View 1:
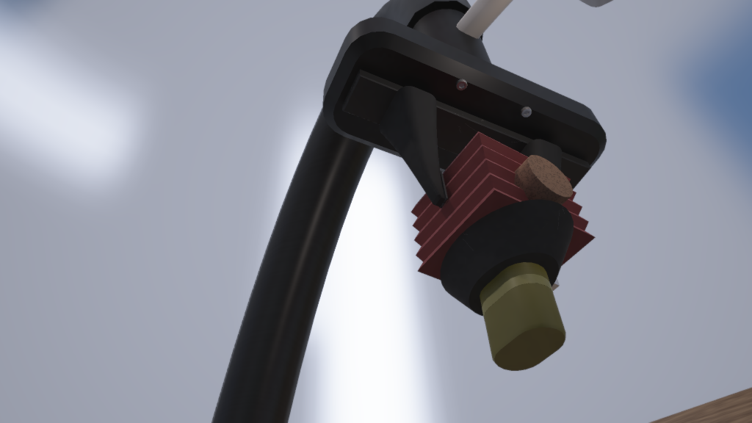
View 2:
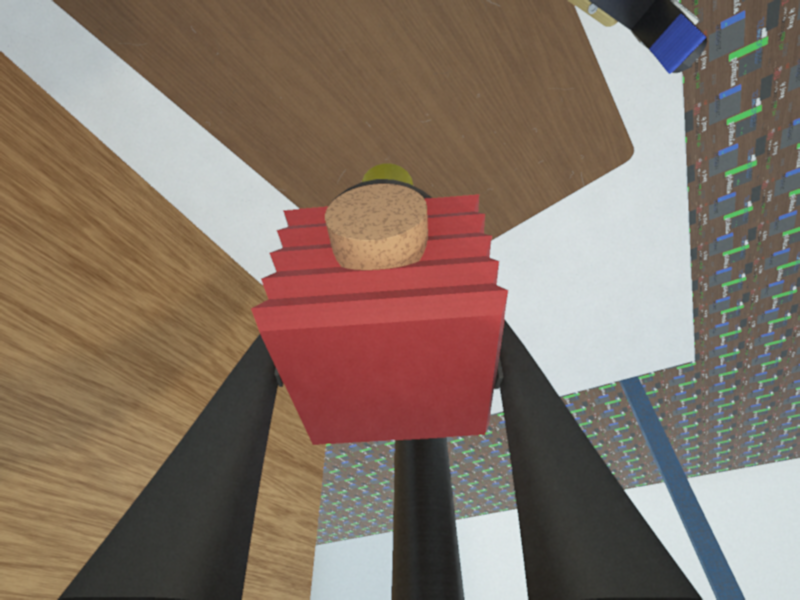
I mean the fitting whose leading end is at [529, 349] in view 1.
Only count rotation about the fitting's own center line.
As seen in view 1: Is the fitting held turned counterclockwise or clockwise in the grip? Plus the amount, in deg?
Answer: clockwise, 6 degrees
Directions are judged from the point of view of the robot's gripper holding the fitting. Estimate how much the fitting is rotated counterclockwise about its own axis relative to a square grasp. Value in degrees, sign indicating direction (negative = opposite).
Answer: 6
